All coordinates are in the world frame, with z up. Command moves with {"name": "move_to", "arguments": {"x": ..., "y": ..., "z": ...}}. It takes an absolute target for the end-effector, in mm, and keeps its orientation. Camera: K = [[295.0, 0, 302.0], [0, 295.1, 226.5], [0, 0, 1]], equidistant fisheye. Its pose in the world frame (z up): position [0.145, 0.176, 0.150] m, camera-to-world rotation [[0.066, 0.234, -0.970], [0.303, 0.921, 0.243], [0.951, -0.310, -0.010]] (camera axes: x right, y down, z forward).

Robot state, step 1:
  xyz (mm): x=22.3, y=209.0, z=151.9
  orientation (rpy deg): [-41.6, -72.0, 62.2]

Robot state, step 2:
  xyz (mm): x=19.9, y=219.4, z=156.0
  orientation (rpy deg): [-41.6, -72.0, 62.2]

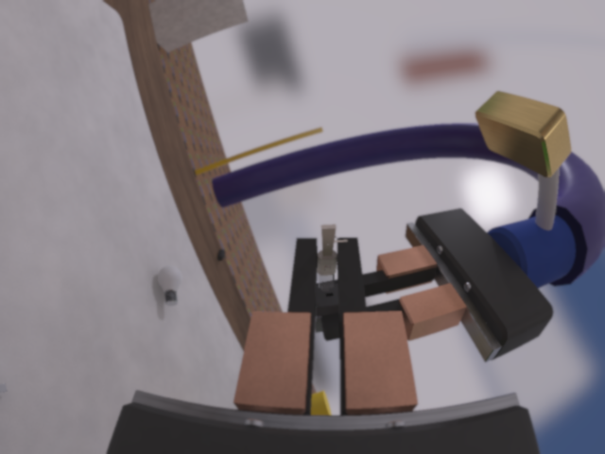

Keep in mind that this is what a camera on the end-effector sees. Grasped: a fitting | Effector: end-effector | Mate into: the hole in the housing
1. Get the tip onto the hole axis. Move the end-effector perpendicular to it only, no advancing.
{"name": "move_to", "arguments": {"x": 21.1, "y": 220.4, "z": 158.0}}

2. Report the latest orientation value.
[-41.6, -72.0, 62.2]
